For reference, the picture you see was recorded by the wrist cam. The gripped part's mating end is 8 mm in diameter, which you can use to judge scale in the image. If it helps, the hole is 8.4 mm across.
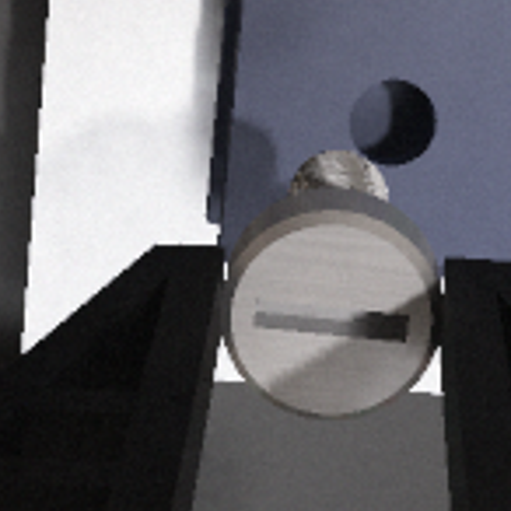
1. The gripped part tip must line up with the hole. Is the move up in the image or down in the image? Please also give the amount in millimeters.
Down, 1.1 mm
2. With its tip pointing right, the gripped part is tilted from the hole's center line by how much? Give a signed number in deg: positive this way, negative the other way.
8
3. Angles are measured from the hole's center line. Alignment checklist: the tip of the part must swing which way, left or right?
left
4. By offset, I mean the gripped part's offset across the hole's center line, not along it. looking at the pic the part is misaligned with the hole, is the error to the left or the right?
to the left
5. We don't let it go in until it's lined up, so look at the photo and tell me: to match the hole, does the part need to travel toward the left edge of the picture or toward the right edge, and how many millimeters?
Toward the right edge, 9.5 mm
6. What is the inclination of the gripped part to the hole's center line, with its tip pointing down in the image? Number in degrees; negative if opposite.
-4
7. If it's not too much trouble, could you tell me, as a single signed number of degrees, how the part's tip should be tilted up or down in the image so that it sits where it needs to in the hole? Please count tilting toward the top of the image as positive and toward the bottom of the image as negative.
-4°
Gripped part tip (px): (337, 195)
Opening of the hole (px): (393, 122)
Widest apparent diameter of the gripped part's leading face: 96 px
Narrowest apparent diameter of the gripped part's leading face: 91 px
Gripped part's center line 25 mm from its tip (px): (332, 301)
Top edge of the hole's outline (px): (392, 79)
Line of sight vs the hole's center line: 14°
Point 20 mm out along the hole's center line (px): (426, 166)
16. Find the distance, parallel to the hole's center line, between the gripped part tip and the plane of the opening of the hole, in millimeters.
Unclear from nearly end-on: about 24 to 47 mm. A look from the side would help.
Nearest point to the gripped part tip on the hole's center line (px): (455, 205)
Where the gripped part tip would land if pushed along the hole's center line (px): (292, 114)
